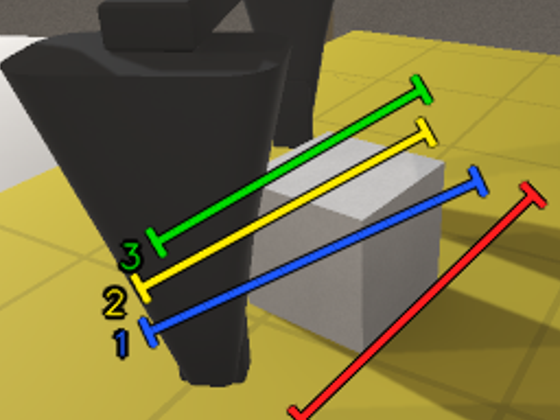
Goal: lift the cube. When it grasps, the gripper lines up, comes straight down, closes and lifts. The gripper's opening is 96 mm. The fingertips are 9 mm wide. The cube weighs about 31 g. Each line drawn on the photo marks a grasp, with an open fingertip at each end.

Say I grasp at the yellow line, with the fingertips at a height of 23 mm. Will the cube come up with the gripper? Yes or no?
Yes
